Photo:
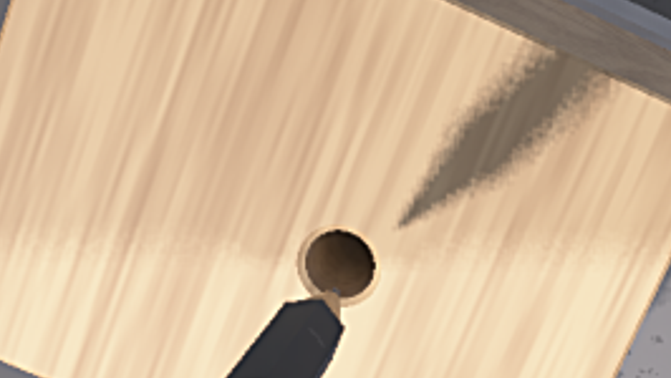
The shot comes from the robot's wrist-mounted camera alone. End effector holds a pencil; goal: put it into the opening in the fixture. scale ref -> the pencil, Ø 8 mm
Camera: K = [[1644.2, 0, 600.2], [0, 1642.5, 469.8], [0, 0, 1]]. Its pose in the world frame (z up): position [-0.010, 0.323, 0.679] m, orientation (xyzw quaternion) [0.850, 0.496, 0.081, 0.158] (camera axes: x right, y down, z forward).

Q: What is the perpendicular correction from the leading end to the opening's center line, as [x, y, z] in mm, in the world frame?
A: [-1.1, -1.1, 0.0]

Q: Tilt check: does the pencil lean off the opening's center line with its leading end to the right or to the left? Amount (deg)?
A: 0°

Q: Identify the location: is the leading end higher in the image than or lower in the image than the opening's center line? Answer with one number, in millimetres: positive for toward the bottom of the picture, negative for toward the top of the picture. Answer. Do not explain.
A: 0.4

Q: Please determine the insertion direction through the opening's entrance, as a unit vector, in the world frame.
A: [0.00, 0.00, -1.00]

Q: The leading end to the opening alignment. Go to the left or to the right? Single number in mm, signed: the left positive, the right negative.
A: 1.5

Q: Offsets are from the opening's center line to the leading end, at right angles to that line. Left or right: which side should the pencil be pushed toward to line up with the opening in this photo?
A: left

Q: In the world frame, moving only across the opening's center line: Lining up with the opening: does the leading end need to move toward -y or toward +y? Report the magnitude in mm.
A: 1.1 mm -y

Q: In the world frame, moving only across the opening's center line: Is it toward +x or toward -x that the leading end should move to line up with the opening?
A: -x

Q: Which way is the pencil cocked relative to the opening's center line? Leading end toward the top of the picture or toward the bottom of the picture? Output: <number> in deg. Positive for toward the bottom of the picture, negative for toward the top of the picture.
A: 0
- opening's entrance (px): (339, 266)
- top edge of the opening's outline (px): (337, 231)
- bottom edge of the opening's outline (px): (341, 300)
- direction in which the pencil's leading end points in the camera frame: [0.02, -0.35, 0.94]
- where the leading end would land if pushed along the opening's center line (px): (351, 269)
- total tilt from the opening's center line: 0°
